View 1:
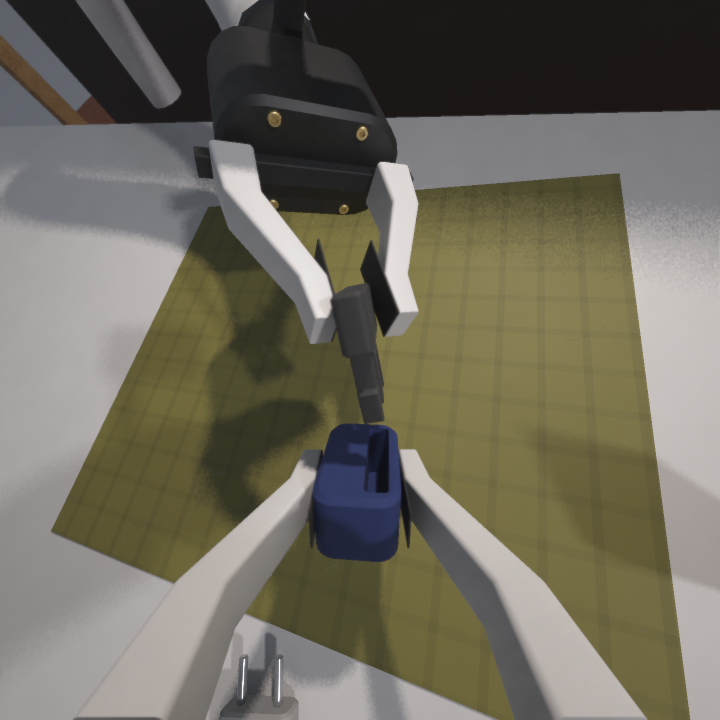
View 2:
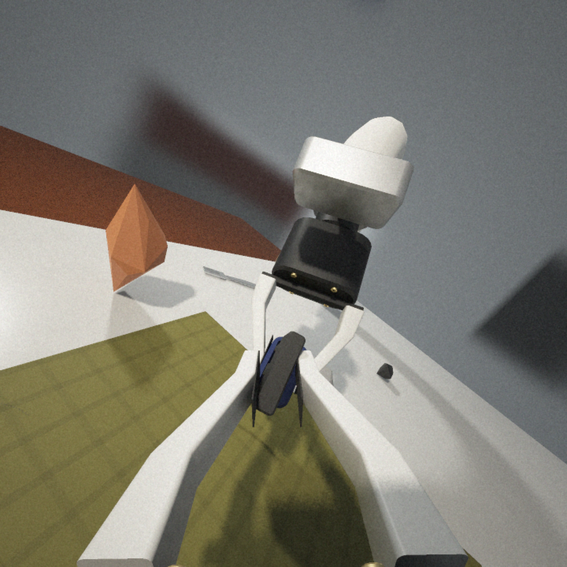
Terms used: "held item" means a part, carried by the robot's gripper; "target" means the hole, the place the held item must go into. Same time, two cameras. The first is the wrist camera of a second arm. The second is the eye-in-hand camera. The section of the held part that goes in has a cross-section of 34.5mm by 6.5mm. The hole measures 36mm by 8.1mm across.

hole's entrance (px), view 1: (377, 455)
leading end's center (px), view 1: (375, 401)
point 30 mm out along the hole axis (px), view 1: (379, 378)
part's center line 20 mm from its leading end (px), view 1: (364, 348)
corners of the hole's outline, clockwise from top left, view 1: (369, 427), (388, 428), (389, 493), (363, 491)
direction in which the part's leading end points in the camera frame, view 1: [0.20, 0.94, 0.28]
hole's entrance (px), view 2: (272, 365)
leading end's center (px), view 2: (269, 371)
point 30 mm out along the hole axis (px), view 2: (272, 357)
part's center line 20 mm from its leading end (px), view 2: (275, 370)
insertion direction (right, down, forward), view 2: [-0.03, 0.46, 0.89]
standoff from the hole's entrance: 18 mm
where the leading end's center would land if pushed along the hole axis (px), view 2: (270, 374)
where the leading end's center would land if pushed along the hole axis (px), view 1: (374, 444)

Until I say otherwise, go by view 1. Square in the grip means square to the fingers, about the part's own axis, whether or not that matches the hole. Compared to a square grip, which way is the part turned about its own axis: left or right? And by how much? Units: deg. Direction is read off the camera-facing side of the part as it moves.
left, 26°

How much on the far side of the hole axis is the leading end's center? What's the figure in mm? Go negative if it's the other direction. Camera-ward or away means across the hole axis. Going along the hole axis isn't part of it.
+6

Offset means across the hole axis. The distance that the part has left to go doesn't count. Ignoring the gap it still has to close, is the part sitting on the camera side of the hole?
No

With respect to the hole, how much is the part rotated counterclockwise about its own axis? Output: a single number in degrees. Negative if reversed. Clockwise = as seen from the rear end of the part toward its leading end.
+1

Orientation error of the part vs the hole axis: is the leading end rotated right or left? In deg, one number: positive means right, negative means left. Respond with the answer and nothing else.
+11

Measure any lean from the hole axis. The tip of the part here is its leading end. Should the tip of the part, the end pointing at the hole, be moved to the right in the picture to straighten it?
No

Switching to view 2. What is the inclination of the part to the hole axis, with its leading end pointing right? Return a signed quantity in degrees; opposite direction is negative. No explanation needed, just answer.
-10

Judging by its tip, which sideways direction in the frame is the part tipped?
Left
